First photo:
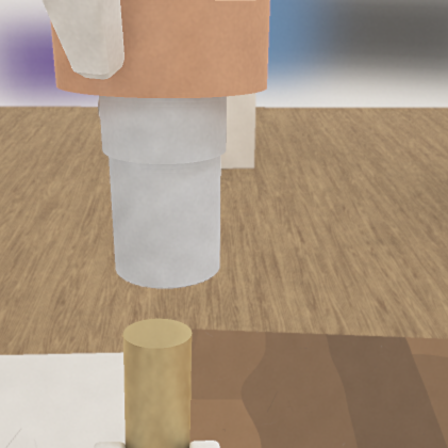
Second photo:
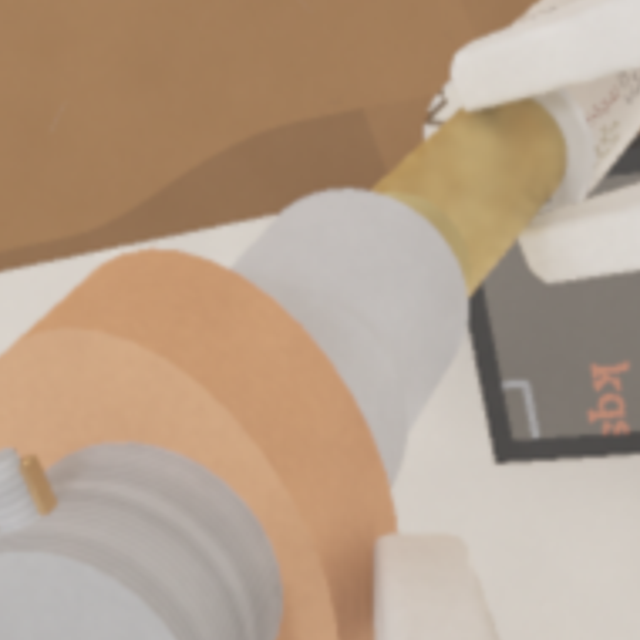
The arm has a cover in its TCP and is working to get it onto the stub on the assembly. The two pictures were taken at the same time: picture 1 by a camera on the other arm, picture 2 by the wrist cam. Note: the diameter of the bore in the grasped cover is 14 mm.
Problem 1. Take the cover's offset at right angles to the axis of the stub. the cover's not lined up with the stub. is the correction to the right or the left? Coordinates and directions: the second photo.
to the left

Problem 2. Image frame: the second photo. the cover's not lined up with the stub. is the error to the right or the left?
to the right

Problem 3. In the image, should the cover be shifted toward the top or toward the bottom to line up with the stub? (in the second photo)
Toward the bottom

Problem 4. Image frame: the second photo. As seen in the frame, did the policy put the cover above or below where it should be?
Above

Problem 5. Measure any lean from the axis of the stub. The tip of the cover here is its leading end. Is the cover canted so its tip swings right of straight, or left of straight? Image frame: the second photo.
Left

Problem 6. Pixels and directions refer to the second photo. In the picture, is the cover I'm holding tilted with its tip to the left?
Yes

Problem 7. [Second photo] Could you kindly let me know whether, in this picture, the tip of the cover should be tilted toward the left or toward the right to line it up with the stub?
The tip should be tilted toward the right.
